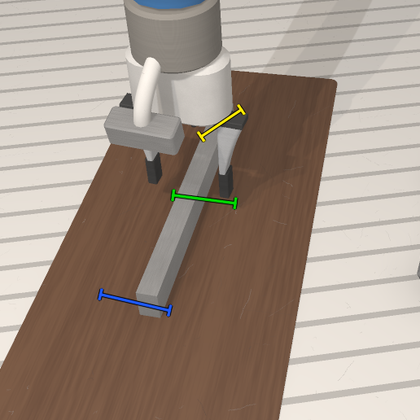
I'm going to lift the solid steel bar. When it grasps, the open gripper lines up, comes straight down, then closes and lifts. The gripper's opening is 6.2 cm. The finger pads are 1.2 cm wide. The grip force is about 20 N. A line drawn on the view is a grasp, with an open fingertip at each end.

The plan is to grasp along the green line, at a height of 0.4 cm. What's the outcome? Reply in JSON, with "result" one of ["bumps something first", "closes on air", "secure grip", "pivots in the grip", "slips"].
{"result": "secure grip"}
